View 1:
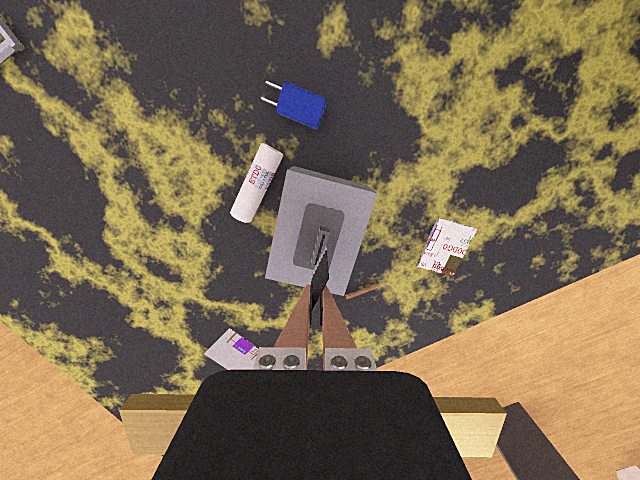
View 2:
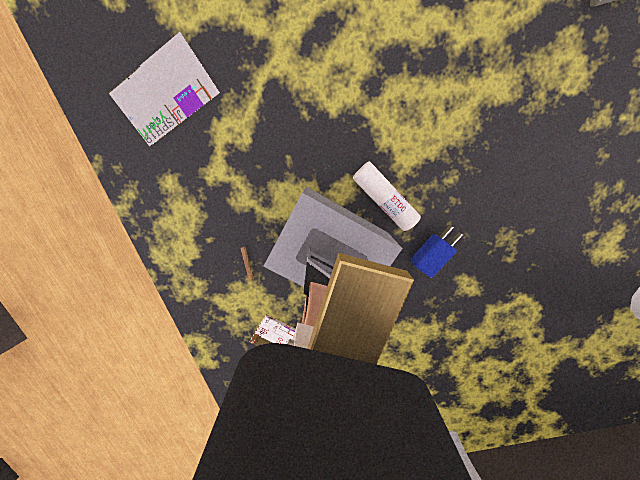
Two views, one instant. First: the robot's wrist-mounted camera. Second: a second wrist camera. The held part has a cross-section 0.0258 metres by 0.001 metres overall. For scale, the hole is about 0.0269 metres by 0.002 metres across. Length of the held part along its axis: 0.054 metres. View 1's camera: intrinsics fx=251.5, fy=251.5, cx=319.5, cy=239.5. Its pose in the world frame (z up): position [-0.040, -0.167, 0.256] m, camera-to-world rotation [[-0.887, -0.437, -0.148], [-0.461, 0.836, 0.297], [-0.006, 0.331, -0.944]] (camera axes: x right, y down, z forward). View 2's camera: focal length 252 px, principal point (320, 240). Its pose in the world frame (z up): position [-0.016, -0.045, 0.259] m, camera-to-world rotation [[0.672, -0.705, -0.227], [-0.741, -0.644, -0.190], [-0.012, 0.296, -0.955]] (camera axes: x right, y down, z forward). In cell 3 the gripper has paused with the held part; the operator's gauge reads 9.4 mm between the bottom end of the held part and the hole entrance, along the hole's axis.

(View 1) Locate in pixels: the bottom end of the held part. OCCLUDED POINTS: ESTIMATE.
(318, 260)

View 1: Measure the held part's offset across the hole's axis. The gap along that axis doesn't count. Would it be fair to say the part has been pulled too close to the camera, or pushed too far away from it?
pushed

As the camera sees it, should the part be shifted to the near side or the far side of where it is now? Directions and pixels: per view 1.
the near side

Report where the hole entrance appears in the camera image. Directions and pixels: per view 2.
(325, 264)

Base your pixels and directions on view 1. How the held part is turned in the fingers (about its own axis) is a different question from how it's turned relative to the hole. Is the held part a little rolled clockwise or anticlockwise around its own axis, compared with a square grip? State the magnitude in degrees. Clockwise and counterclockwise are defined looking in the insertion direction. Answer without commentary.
23 degrees clockwise

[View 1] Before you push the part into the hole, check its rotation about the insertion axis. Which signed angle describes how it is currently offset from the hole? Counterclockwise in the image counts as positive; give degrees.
-10°

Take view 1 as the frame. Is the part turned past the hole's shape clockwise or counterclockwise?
clockwise

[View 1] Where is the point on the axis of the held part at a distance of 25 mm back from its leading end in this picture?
(318, 274)

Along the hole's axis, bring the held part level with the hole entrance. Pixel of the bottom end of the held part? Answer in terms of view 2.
(320, 262)

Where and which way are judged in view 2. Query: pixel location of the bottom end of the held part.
(320, 266)

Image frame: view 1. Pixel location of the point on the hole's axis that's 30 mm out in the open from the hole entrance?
(319, 266)

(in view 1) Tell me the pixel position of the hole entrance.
(319, 250)

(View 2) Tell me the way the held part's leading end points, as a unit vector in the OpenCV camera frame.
[0.00, -0.31, 0.95]

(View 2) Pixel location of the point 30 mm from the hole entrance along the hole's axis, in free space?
(325, 280)

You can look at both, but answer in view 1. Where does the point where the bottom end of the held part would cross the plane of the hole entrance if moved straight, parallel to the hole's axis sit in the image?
(319, 255)

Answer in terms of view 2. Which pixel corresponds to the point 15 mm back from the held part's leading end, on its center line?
(320, 275)
